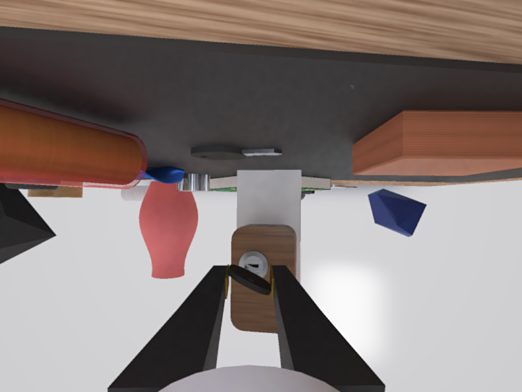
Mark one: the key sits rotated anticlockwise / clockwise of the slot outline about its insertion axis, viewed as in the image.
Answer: clockwise
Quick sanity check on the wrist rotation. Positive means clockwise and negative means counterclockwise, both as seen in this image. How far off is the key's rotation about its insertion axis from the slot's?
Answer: 27°
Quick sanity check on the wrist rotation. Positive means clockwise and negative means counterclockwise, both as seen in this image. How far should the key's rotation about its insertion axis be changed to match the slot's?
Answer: -27°
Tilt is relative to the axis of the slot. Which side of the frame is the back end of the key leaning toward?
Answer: Right
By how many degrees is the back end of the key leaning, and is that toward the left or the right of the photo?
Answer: 11°, toward the right.
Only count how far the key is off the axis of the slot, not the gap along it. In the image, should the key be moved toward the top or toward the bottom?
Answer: Bottom
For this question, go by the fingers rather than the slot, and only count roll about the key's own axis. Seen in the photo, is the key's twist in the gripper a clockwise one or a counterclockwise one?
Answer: It's a clockwise twist.
